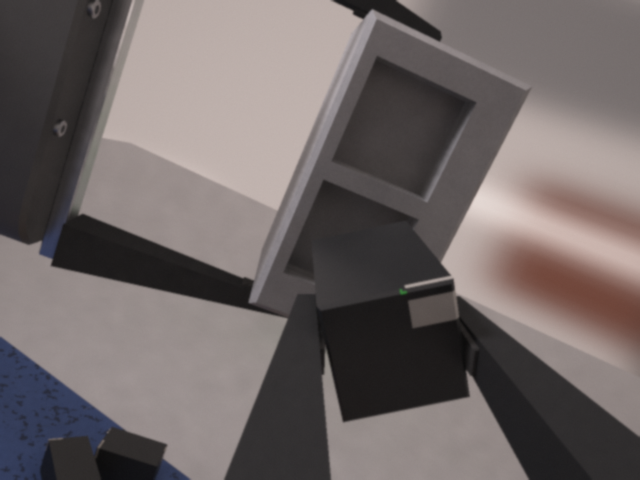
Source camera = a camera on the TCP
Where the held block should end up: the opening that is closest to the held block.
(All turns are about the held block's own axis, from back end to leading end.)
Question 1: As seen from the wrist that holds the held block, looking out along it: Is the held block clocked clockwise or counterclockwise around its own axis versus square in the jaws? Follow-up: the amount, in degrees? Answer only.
counterclockwise, 13 degrees
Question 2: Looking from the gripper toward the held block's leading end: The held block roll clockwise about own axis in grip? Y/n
no
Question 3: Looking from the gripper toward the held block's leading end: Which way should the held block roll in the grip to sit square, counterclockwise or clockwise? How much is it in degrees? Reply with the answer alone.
clockwise, 13 degrees
